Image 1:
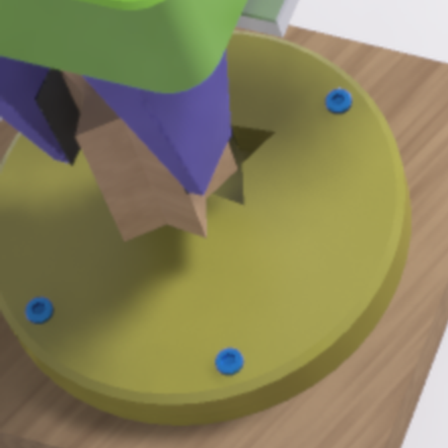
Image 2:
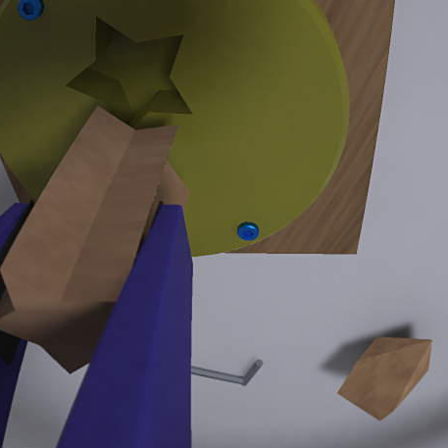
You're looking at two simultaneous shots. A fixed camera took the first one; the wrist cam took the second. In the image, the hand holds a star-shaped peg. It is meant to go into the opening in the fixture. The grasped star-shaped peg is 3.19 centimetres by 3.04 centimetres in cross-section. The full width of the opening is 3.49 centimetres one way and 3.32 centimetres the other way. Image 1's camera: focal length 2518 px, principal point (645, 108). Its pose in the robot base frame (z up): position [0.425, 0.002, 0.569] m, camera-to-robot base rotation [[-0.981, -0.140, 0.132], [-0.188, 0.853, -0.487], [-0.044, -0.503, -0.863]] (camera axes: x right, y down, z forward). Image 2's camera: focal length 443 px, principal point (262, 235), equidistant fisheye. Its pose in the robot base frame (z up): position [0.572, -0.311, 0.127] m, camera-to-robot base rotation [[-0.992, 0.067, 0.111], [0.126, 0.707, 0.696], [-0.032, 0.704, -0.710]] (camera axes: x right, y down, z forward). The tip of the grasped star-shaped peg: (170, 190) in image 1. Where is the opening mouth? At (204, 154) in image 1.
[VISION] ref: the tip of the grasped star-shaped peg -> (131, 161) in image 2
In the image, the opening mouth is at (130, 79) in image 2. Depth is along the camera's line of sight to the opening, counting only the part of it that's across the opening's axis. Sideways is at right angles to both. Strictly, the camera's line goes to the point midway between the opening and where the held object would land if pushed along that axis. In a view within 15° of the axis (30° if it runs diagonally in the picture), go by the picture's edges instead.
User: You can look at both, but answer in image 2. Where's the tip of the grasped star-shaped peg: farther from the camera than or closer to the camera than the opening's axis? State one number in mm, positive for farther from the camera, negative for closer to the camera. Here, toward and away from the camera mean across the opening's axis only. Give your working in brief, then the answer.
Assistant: Image 2: tip at (131, 161), opening at (130, 79)
Image 1: tip at (170, 190), opening at (204, 154)
Let g be the gap along the axis, d the offset away from image 2's camera, and s the offset to the right in image 2
s ≈ 9.9 mm
In image 2 it looks 16.8 mm out along the axis: 0.5 g + 0.86 d - 0.08 s = 16.8
In image 1 it looks -5.0 mm out along the axis: 0.52 g - 0.21 d - 0.82 s = -5.0
Solving: g = 11.5 mm, d = 13.7 mm
=> 13.7
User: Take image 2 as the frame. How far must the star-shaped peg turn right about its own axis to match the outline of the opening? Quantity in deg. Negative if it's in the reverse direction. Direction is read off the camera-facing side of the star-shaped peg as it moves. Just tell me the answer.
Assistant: 0
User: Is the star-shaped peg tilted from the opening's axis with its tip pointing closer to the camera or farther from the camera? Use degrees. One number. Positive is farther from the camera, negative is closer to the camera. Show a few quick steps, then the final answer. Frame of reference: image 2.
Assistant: Tip at (131, 161)
50 mm back along its center line: (64, 332)
If it were straight, that would be at (64, 334)
The difference has a component of 1.3 px closer to the camera
At about 2.64 px/mm, that's 1.3 / 2.64 = 0.5 mm
Its back end leans asin(0.5 / 50) = 1° that way, so its tip points farther from the camera
=> 1
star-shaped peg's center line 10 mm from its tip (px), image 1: (161, 169)
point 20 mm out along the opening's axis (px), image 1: (188, 113)
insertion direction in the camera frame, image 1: [0.04, 0.50, 0.86]
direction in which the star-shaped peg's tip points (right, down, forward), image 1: [0.04, 0.51, 0.86]
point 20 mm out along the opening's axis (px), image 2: (104, 119)
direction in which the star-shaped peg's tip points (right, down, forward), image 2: [0.03, -0.70, 0.72]
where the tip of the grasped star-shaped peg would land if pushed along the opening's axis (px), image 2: (142, 136)
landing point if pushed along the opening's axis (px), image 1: (179, 212)
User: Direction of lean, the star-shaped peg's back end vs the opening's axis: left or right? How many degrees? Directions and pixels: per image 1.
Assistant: 0°
